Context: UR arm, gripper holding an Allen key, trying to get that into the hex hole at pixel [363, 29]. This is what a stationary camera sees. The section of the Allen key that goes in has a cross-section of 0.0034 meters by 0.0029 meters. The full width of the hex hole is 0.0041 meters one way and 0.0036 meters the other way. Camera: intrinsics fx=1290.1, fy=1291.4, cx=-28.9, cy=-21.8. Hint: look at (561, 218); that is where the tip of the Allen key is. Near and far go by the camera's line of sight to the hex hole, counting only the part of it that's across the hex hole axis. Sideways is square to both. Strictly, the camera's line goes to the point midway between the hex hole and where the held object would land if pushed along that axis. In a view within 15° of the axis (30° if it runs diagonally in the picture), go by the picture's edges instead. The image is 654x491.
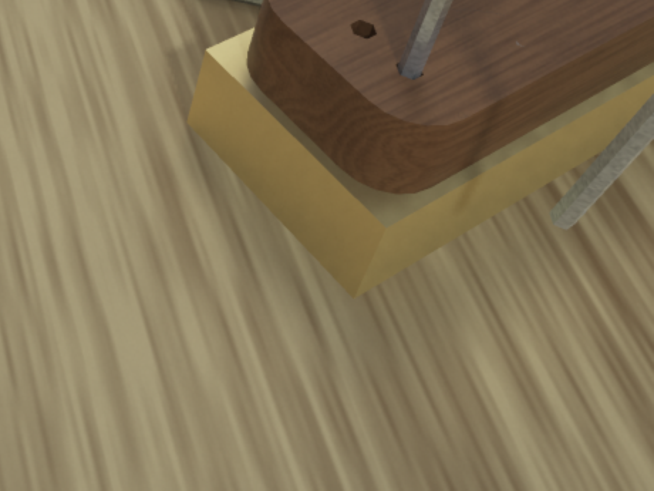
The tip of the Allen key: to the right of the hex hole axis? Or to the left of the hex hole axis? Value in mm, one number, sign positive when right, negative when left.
33.9
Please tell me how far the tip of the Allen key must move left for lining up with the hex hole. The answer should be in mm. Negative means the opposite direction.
33.9
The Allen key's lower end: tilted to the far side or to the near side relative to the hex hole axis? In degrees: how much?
far side, 11 deg
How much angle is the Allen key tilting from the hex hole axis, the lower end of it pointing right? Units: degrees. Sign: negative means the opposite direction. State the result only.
-4
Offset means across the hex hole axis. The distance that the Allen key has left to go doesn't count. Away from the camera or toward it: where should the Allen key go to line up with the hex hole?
Away from it
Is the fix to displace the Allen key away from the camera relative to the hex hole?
Yes
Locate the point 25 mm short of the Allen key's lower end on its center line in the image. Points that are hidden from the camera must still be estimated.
(646, 124)
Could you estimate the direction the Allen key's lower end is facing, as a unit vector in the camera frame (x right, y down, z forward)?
[-0.02, 0.59, 0.81]
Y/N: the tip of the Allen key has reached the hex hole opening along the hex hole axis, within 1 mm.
yes
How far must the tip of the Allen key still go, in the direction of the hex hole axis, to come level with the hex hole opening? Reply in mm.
0.4 mm
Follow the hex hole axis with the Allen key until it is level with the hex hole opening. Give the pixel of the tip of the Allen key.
(560, 220)
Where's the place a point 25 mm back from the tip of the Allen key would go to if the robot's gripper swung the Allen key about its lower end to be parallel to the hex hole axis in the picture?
(639, 89)
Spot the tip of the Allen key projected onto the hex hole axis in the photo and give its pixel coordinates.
(364, 27)
